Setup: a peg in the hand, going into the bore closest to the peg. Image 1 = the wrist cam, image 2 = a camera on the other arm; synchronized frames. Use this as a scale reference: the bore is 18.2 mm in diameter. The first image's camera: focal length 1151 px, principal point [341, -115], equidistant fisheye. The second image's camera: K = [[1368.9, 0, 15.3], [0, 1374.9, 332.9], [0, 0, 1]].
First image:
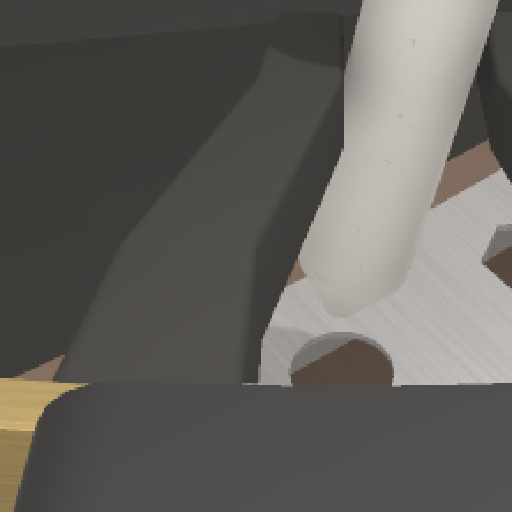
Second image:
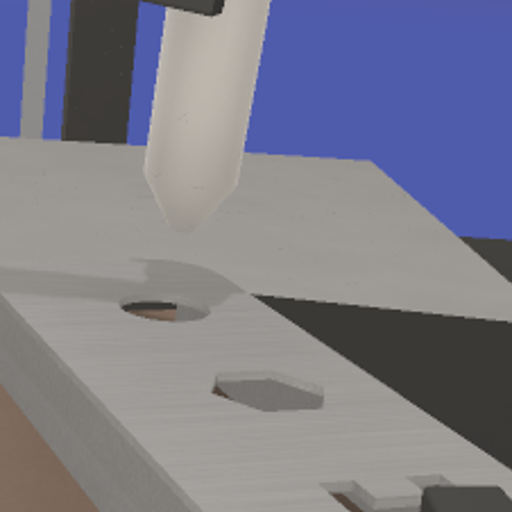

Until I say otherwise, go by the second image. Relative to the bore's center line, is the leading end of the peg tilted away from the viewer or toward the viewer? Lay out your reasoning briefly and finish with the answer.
If it were straight, the peg would be seen about 77° from end-on
It's seen about 64° from end-on
Its back end leans 77 - 64 = 13° toward the viewer, so its leading end points away from the viewer
So: Away

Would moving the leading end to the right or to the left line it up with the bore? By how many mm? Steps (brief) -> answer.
Leading end at [182, 226], bore at [164, 307]
Gap along the axis ≈ 16.5 mm
Pushed straight in, it lands at [174, 307]
Its miss has a component of 9.7 px to the right
Scale that way ≈ 5.1 px/mm
Offset = 9.7 / 5.1 = 1.9 mm
So: Left, 1.9 mm

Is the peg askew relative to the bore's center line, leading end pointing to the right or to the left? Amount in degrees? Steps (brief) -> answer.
Leading end at [182, 226]
30 mm back along its center line: [206, 79]
If it were straight, that would be at [198, 69]
The difference has a component of 8.1 px to the right
At about 5.46 px/mm, that's 8.1 / 5.46 = 1.5 mm
Its back end leans asin(1.5 / 30) = 3° that way, so its leading end points to the left
So: Left, 3 degrees

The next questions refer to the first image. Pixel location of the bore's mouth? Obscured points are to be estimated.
[342, 371]

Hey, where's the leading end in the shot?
[338, 305]

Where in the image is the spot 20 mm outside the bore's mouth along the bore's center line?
[342, 301]

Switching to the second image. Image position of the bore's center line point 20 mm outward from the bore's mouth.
[174, 207]

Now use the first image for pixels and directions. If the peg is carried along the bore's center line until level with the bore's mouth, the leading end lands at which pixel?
[338, 363]

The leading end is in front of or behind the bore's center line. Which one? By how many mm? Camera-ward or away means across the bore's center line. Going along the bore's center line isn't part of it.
Behind, 1.8 mm

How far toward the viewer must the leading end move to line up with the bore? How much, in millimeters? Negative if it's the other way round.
1.8
